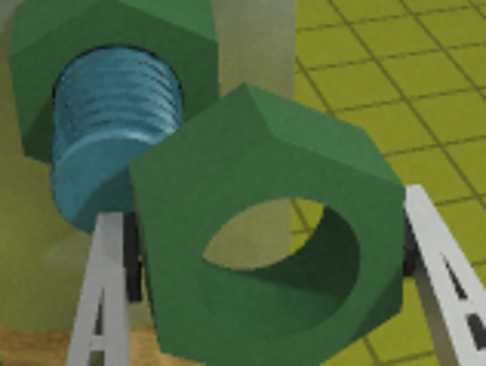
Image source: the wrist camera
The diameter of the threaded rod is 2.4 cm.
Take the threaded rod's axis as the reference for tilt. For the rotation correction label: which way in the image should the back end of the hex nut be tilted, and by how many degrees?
Left, 6.0°

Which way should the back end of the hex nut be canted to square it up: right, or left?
It should be canted left.

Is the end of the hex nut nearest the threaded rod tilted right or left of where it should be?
left

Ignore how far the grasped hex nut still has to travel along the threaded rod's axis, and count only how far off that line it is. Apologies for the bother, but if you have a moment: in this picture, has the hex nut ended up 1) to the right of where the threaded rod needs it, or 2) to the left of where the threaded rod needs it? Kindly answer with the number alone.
1

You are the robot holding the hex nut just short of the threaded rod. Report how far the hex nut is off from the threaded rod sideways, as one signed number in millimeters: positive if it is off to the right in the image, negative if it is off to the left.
+22 mm

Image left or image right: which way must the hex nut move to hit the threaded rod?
Image left

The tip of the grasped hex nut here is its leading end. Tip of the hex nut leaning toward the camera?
No

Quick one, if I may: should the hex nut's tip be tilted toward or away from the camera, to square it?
Toward
